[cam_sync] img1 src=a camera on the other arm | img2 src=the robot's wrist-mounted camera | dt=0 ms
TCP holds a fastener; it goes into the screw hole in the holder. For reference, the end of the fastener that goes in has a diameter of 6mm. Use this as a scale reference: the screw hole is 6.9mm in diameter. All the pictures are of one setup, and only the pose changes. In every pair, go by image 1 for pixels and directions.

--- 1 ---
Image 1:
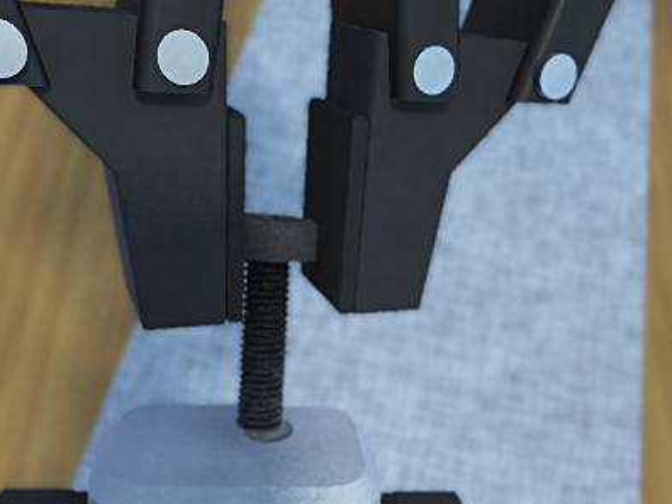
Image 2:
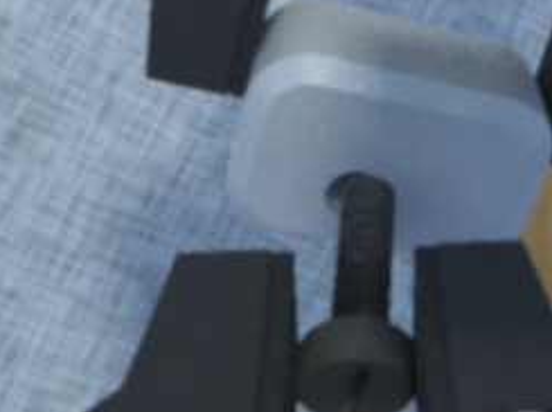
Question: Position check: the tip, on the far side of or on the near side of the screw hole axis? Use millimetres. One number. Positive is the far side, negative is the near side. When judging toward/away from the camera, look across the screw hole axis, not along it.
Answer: -2
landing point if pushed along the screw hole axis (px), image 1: (258, 435)

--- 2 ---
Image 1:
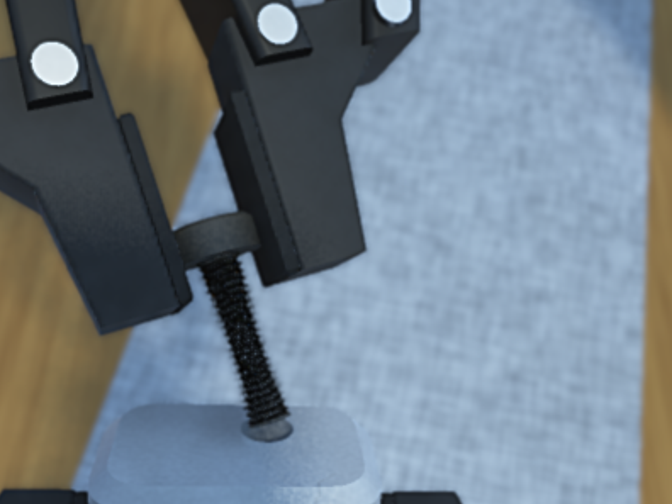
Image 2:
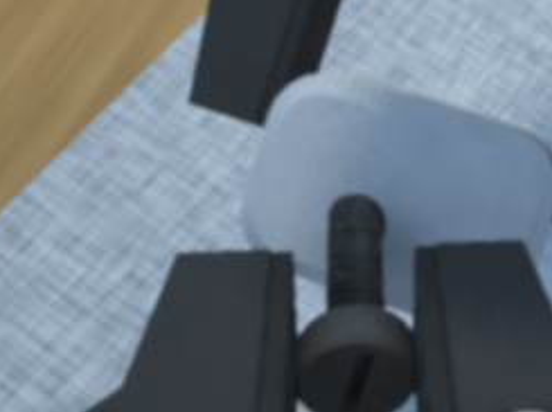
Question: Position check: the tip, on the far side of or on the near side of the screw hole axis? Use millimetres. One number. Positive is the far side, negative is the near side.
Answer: -1
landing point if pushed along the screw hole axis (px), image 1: (270, 433)

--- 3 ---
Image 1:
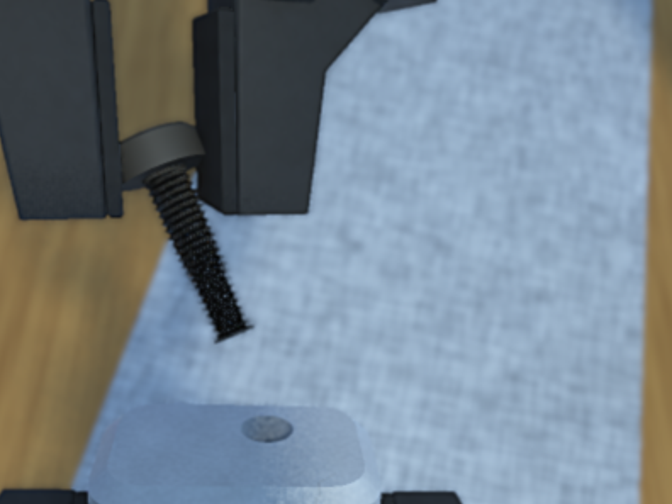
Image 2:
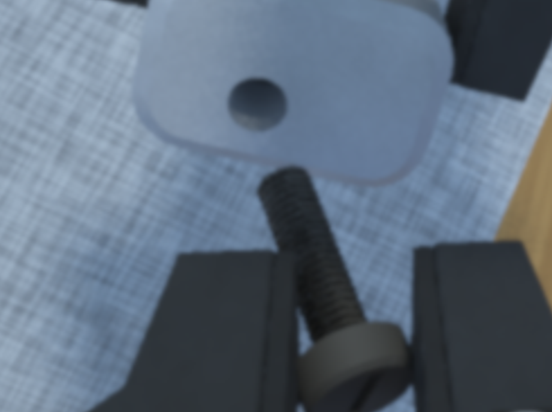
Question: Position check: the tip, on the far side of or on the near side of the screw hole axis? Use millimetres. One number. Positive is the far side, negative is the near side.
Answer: 3
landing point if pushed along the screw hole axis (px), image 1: (233, 415)

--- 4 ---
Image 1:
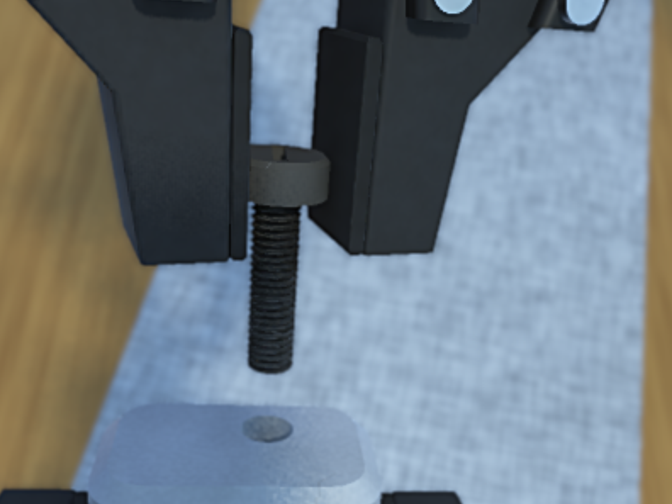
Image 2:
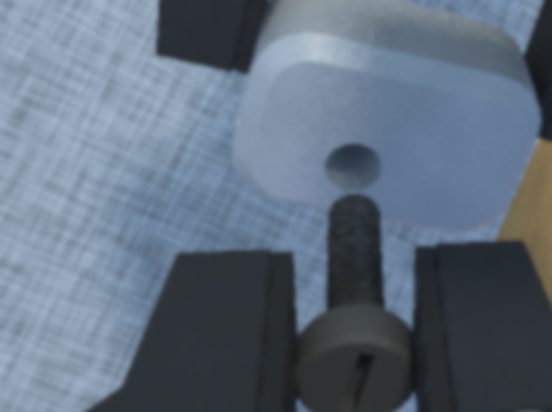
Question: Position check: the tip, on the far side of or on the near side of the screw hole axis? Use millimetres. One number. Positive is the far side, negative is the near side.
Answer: 0
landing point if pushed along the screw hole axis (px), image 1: (267, 428)

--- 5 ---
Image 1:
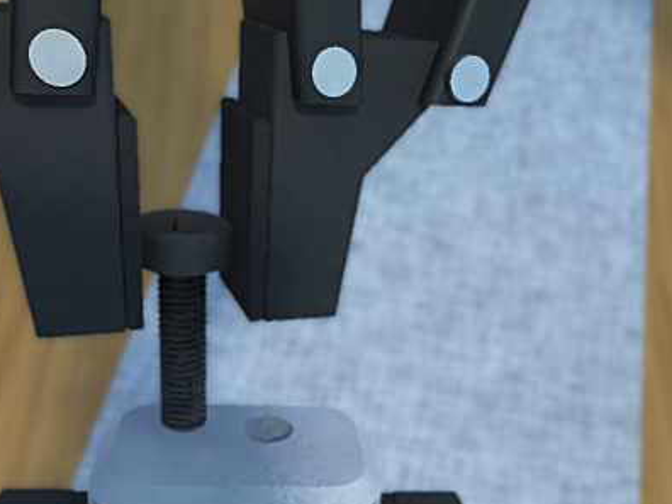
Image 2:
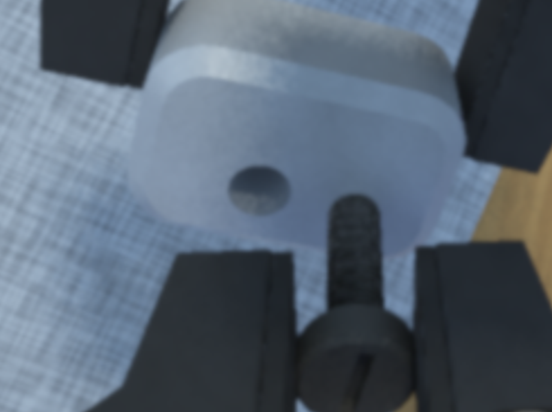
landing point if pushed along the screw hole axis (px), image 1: (184, 427)
